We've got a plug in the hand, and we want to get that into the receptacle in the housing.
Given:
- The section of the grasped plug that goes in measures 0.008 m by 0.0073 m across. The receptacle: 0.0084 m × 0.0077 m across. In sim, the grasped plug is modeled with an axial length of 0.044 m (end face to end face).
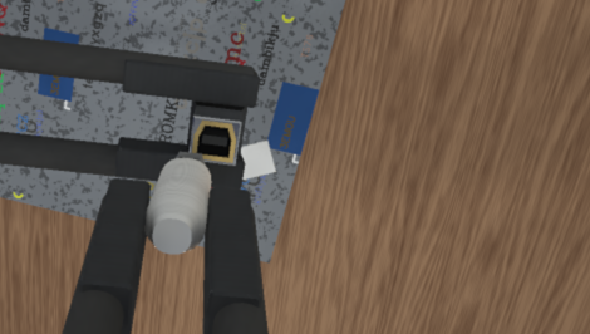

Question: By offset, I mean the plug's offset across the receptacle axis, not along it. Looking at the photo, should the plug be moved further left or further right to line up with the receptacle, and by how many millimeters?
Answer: Further right, 5.0 mm
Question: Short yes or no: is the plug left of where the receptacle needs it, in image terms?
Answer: Yes
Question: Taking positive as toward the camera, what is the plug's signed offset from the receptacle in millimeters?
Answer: -6.1 mm
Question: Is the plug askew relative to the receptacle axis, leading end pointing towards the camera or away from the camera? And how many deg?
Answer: 0 degrees
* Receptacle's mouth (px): (214, 141)
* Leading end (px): (189, 166)
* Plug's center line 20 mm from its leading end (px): (182, 193)
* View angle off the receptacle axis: 15 degrees
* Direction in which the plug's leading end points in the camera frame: [0.08, -0.39, 0.92]
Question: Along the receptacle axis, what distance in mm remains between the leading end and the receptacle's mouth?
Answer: Hard to tell from nearly end-on: about 0 to 10 mm. A side view would settle it.
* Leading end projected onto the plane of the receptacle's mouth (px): (190, 160)
